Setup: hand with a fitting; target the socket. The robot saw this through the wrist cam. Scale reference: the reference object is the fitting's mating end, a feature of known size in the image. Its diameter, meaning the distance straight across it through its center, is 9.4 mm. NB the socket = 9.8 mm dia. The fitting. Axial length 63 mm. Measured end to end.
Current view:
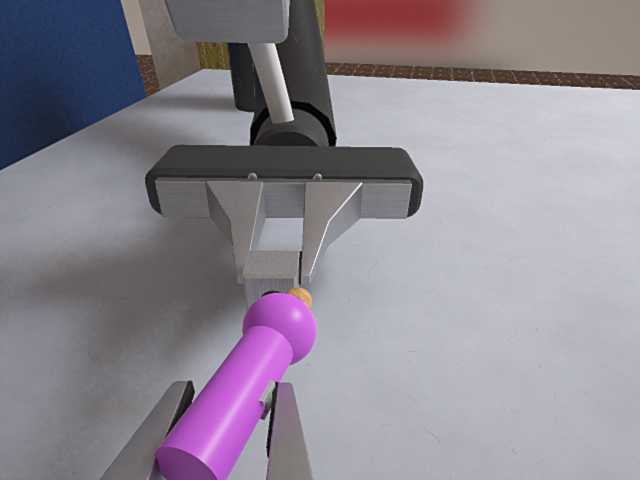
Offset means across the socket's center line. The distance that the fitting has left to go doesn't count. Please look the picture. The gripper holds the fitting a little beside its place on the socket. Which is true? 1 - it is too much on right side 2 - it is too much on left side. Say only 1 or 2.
1
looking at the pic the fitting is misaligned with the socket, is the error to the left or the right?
to the right
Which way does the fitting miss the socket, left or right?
right
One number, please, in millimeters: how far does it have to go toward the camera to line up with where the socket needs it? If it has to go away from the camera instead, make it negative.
-8.1 mm
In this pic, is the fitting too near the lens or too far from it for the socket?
Too near
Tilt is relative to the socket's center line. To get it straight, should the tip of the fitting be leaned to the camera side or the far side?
Lean it 2.1° to the camera side.
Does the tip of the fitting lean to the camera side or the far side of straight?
It leans to the far side, by 2.1°.
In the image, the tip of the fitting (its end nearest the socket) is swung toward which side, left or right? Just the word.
right
